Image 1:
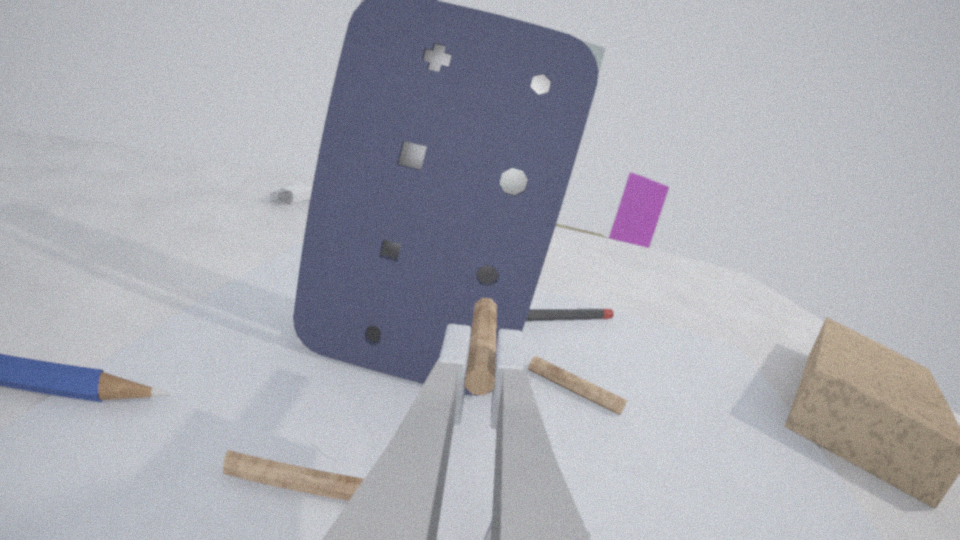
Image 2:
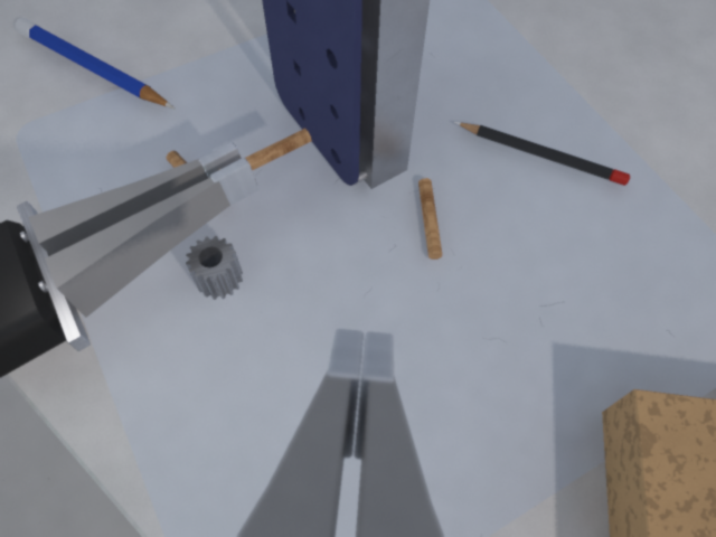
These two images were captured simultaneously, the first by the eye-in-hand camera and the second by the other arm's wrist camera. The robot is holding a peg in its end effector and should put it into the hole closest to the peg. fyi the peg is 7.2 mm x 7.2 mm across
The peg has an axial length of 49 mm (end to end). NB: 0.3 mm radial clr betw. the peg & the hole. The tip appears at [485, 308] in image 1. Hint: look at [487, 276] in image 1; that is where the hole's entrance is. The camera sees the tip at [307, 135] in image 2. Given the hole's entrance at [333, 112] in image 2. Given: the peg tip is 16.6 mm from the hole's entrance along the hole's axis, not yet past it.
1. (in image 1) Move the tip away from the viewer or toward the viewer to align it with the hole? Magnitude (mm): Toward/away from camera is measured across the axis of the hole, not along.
5.7 mm toward

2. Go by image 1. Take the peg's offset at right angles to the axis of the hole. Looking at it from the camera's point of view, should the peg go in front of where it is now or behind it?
front

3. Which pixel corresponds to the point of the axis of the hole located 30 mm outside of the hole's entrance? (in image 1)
[484, 307]

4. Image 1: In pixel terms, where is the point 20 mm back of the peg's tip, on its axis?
[483, 333]

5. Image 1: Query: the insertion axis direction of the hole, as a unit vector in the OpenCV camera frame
[0.04, -0.30, 0.95]

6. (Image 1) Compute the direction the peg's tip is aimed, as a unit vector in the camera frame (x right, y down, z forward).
[0.04, -0.30, 0.95]

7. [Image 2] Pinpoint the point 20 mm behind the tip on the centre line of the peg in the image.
[273, 152]

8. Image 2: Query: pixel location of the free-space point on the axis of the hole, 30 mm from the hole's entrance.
[282, 137]

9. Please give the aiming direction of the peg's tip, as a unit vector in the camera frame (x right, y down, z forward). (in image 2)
[0.84, -0.48, 0.27]

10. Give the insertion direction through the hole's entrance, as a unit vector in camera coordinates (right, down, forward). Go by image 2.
[0.84, -0.48, 0.27]

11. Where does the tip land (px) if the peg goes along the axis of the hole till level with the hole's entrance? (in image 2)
[335, 121]

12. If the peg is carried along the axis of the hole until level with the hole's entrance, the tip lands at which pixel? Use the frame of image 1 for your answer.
[486, 291]

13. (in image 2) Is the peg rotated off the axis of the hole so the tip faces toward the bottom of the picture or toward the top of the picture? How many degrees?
0 deg
